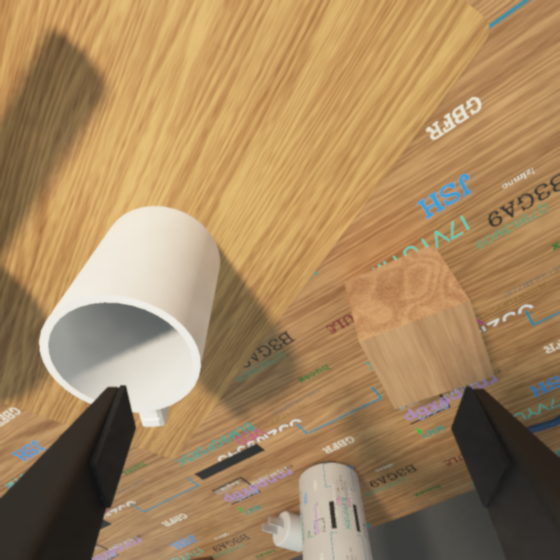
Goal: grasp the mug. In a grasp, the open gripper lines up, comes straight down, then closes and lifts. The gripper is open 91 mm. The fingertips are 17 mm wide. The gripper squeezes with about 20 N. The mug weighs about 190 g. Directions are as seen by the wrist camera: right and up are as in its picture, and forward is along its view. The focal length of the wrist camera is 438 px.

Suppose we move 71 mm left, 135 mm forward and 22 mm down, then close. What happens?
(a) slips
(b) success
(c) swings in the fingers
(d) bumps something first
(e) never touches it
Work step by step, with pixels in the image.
Open fingertips: (88, 377) and (244, 377)
Their height above the table: 51 mm
Way in: clear.
The fingers overlap it by 27 mm from their tips.
Width at the pads: 13 mm
Once gripped, the pads press on it head-on.
Weight: about 190 g
Center of mass: (150, 304), 47 mm horizontally from the middle of where it's gripped
The pads can hold that.
Answer: b
